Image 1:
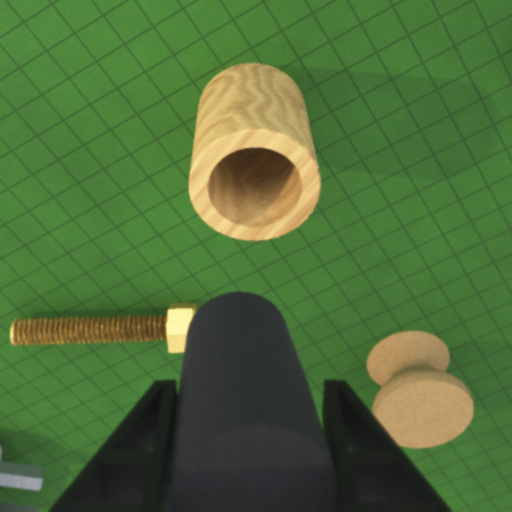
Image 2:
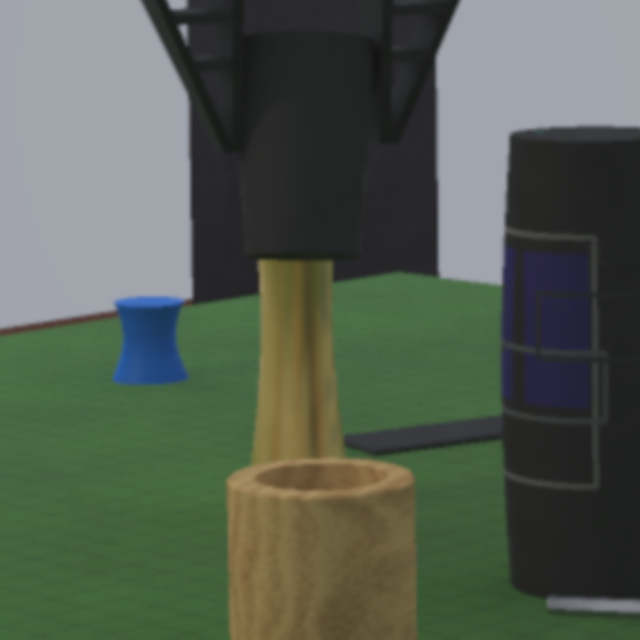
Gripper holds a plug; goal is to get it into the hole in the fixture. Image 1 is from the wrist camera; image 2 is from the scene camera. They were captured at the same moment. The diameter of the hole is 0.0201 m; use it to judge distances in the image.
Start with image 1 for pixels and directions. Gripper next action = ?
Tilt the plug's back end 4° to the left and 11° further from the camera, pivoting on its tip. Shift the plug 3.9 mm to the right and 6.8 mm nearer to the camera. Then slide it straight in.
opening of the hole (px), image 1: (255, 188)
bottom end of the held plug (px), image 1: (237, 336)
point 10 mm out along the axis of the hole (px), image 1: (256, 216)
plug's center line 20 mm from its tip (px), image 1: (246, 424)
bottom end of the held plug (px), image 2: (303, 256)
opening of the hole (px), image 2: (321, 476)
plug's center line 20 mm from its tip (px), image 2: (303, 121)
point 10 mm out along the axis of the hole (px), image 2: (319, 410)
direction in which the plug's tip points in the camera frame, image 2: [0.00, 0.99, -0.13]
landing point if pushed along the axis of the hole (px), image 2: (306, 487)
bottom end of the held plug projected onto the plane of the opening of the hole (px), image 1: (237, 215)
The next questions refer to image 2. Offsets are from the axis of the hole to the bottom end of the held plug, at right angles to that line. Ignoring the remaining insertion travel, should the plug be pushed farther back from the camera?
Yes.
